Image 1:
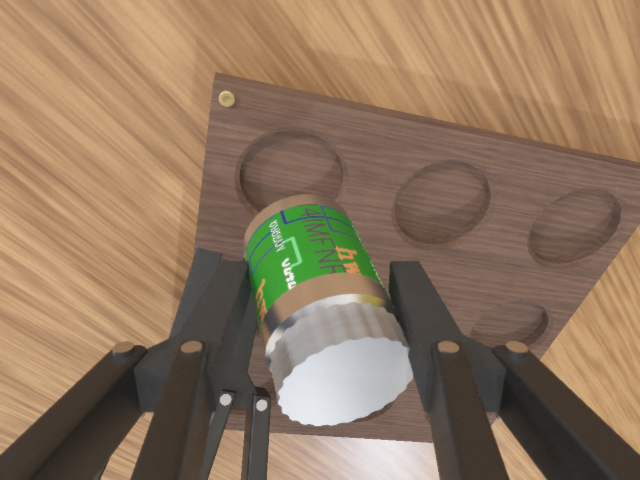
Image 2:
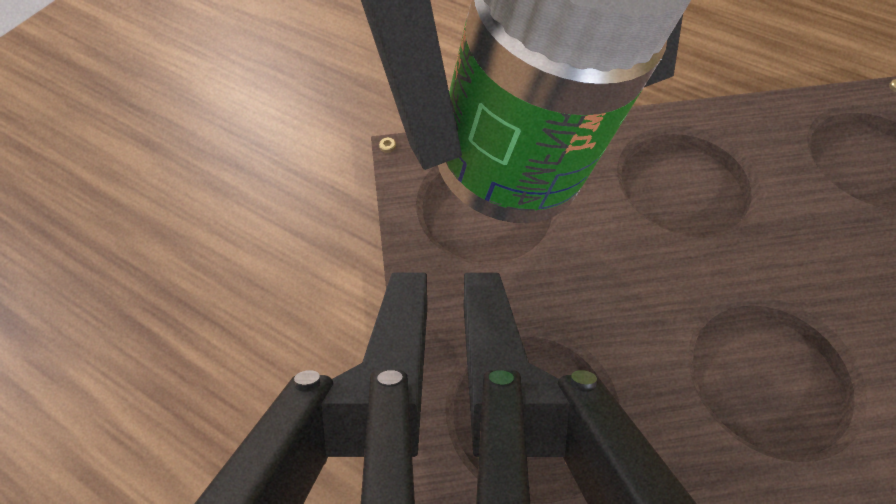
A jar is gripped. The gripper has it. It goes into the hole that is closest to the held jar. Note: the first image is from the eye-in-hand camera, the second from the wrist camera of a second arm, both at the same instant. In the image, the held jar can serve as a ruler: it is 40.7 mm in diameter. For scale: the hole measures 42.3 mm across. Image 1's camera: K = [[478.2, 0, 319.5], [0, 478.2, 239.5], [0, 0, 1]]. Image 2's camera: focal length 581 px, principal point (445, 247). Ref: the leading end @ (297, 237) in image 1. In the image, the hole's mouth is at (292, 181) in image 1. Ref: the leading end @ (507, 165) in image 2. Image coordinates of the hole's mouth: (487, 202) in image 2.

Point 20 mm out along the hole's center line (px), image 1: (294, 207)
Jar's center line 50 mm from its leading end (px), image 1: (334, 344)
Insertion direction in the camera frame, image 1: [-0.08, -0.58, 0.81]
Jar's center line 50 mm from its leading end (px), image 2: (571, 10)
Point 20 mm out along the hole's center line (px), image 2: (491, 163)
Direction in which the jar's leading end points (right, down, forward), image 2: [-0.17, 0.50, 0.85]
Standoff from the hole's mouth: 28 mm
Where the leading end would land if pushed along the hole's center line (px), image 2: (500, 221)
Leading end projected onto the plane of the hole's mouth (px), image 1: (294, 198)
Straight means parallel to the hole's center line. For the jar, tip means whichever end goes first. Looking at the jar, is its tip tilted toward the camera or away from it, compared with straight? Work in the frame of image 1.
toward
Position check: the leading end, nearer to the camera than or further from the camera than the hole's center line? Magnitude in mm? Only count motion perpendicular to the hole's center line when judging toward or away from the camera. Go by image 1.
Further, 8 mm
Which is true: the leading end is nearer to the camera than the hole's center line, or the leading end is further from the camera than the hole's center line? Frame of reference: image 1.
Further
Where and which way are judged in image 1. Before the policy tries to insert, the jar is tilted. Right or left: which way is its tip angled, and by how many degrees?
Left, 9 degrees
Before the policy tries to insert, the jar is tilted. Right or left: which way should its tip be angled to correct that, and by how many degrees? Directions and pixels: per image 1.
Right, 9 degrees
